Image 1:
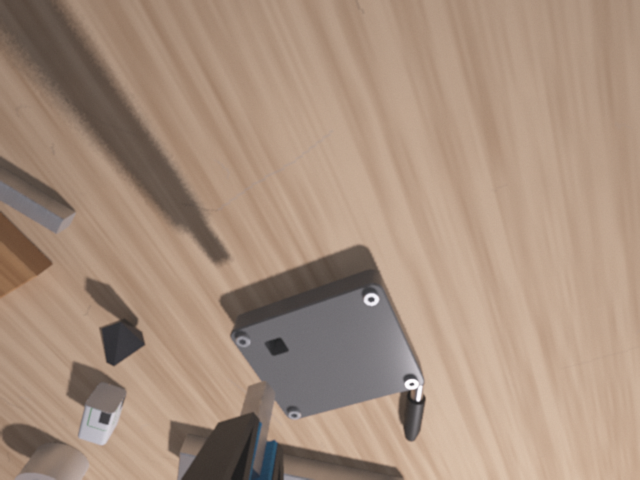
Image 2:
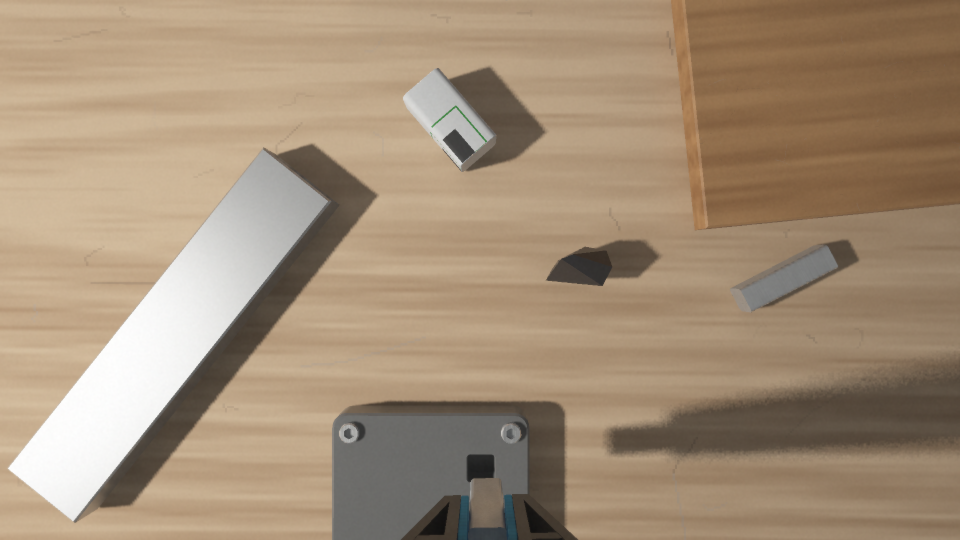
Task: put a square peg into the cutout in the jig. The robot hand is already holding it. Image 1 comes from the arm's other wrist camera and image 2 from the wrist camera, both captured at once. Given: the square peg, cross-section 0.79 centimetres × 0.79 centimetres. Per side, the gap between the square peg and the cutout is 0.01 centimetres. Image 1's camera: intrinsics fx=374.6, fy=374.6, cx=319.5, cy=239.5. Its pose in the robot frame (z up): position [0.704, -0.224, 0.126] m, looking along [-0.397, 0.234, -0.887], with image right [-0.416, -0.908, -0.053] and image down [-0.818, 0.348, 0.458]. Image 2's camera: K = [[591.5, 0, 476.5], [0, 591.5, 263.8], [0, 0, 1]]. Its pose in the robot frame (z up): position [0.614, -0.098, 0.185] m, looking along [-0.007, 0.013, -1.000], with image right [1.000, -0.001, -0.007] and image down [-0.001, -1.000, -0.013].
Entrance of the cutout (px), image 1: (276,346)
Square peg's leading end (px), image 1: (261,390)
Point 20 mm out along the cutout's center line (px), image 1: (267,385)
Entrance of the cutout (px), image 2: (481,468)
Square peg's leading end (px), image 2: (486,493)
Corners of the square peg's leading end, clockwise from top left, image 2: (470,478), (501,477), (502,509), (471,509)
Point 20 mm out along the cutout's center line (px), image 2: (481,494)
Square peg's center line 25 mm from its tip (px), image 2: (487,537)
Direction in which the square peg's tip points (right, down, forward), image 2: [0.01, 0.01, 1.00]
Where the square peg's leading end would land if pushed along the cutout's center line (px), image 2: (485,464)
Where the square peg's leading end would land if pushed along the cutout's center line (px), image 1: (272,345)

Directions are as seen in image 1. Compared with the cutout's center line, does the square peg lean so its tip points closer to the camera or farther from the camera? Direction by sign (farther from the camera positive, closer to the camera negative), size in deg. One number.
0

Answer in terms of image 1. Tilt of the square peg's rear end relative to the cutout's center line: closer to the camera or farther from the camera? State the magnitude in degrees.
0 degrees

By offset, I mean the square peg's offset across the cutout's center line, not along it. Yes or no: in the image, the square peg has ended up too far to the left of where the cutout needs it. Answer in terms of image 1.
Yes

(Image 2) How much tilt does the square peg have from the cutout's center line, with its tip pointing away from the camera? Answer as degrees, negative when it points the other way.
0
